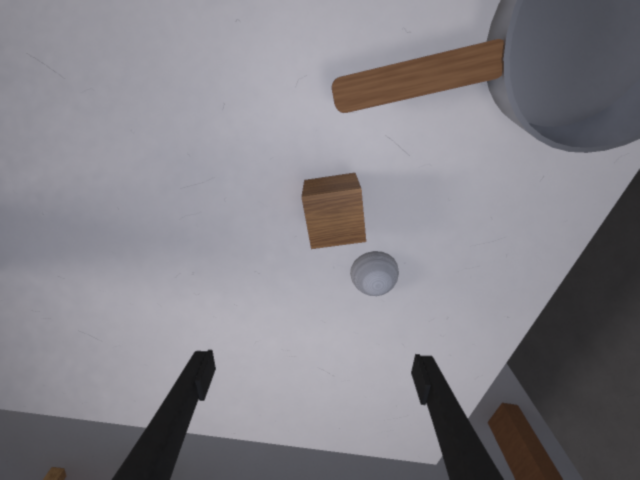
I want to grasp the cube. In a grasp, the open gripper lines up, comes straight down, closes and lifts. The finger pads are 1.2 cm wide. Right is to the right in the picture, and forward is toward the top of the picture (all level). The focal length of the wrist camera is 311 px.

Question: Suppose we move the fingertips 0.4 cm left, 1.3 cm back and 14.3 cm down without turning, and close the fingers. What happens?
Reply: A finger catches its edge, and pushes it aside.

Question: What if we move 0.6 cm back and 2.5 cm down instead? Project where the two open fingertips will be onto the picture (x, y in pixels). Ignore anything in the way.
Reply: (230, 328) and (398, 332)
